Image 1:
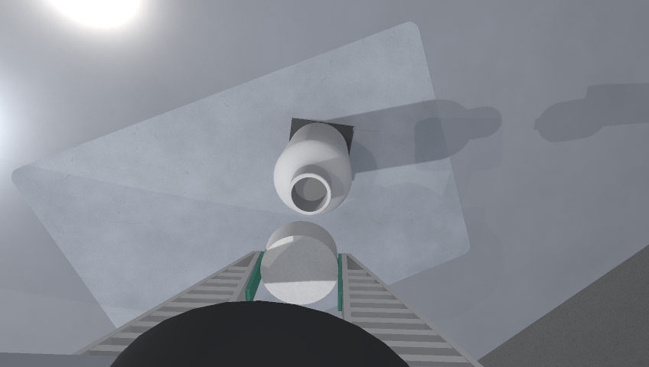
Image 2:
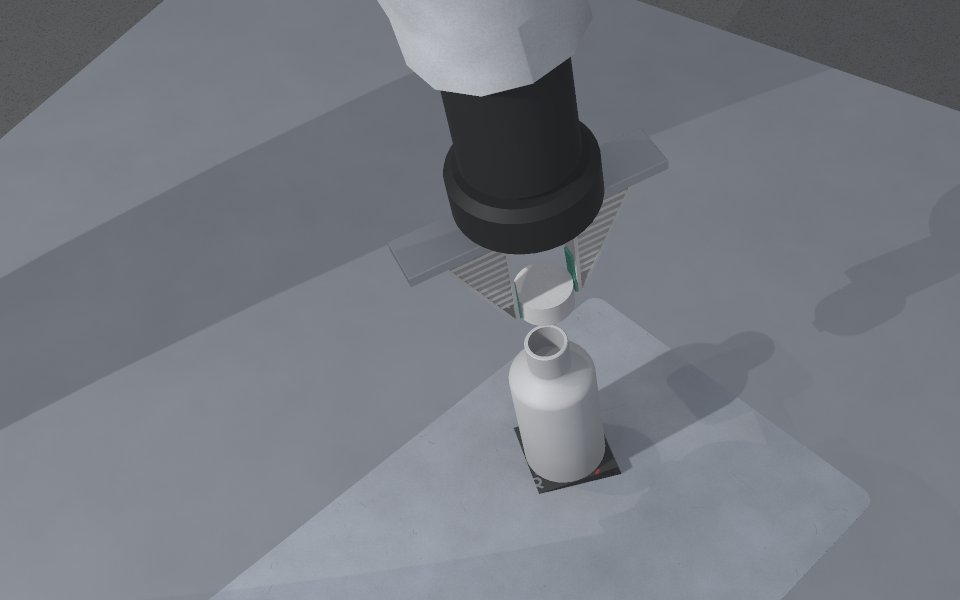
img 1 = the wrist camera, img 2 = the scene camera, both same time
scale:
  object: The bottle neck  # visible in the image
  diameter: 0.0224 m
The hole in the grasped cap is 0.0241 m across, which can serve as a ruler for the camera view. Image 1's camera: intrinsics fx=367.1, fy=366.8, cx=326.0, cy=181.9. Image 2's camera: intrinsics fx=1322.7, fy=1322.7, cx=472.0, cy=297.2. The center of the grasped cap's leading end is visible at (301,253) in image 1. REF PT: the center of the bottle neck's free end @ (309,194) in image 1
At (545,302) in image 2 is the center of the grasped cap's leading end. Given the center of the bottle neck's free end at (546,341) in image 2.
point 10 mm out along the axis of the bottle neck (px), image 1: (308,201)
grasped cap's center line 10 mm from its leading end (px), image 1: (299,266)
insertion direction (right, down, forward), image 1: [0.02, -0.29, 0.96]
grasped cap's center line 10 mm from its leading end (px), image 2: (543,289)
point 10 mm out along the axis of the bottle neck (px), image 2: (543,330)
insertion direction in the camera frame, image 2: [0.15, 0.61, 0.78]
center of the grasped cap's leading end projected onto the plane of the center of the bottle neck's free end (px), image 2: (554,355)
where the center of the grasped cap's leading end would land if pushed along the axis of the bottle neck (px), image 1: (308,212)
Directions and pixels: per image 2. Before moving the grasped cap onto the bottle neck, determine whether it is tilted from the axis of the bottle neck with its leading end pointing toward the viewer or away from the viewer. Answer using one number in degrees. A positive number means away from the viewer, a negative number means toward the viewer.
0
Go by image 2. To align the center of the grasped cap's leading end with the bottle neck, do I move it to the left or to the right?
left
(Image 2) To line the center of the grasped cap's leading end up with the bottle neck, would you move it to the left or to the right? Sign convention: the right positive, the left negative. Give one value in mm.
-3
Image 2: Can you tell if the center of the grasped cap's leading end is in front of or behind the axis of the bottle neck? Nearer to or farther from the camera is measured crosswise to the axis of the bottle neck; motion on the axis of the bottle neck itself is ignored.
in front
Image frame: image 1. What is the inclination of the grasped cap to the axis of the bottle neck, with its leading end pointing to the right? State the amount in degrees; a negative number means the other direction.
-1
